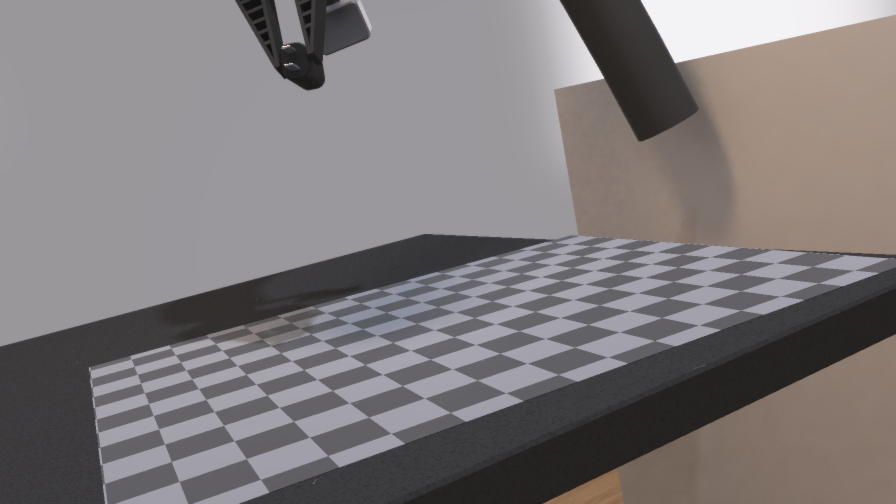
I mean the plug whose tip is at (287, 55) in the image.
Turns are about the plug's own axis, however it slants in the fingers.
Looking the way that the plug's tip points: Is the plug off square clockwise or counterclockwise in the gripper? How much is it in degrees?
9.5 degrees counterclockwise
